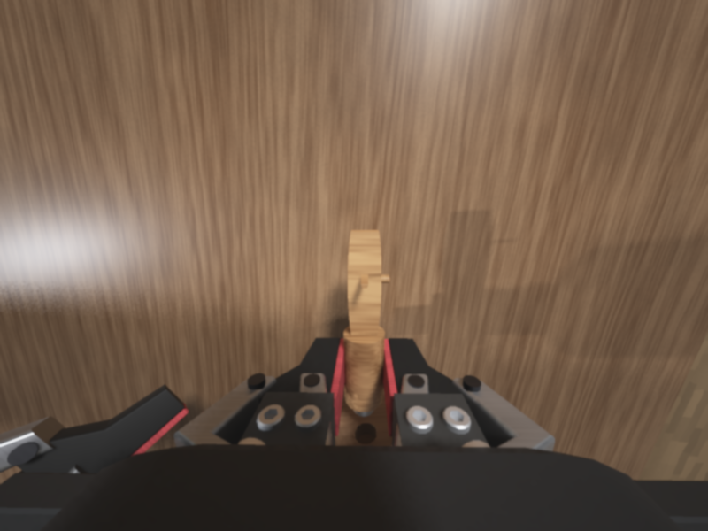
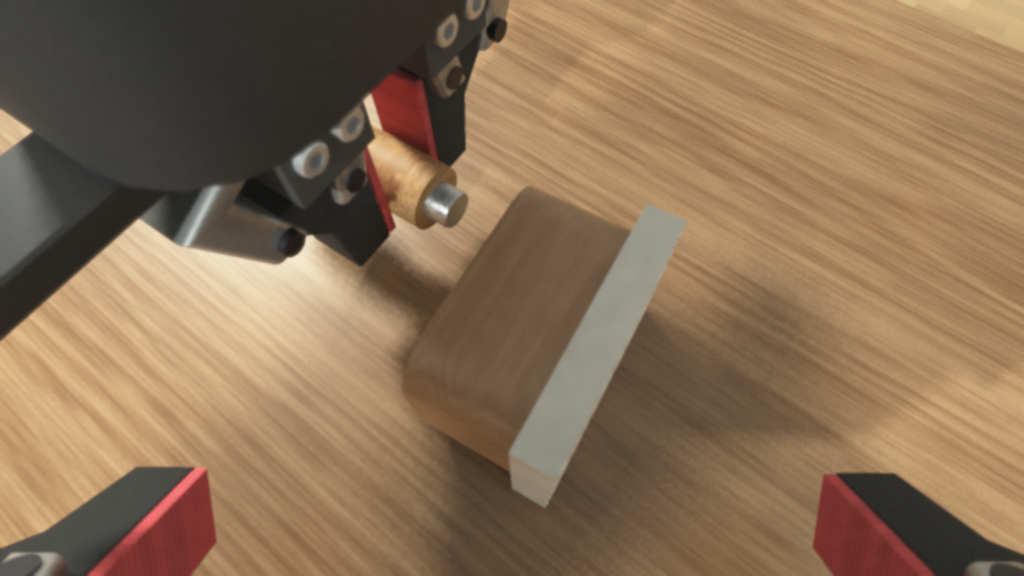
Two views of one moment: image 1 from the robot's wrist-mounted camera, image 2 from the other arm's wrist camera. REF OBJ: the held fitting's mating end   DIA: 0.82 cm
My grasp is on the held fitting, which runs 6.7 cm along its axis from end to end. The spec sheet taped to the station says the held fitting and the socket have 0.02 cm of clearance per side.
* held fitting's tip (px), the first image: (363, 407)
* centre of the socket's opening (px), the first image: (365, 433)
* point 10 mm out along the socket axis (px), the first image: (363, 412)
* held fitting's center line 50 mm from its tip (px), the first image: (364, 281)
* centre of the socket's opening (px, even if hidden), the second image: (508, 235)
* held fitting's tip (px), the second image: (457, 211)
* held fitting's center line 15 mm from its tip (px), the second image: (399, 178)
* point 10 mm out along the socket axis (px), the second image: (465, 215)
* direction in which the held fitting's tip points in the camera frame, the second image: [0.83, 0.49, -0.26]
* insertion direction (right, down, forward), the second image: [0.87, 0.43, -0.23]
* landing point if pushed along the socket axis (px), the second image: (508, 235)
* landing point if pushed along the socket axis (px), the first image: (365, 433)

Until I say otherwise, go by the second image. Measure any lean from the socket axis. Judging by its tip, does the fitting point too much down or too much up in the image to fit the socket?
down

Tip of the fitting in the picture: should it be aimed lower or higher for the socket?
higher

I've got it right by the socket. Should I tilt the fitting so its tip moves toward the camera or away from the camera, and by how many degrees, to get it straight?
Tip away from the camera, 2°

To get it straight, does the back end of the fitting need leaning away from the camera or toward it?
Toward the camera
